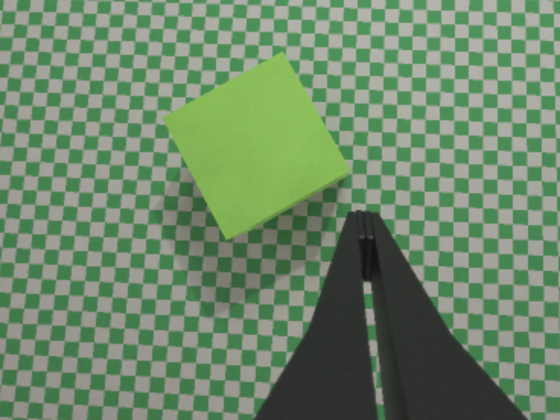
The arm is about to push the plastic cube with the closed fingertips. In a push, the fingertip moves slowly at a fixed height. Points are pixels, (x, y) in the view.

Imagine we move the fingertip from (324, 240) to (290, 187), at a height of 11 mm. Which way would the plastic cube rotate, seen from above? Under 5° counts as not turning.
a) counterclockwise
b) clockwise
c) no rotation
c
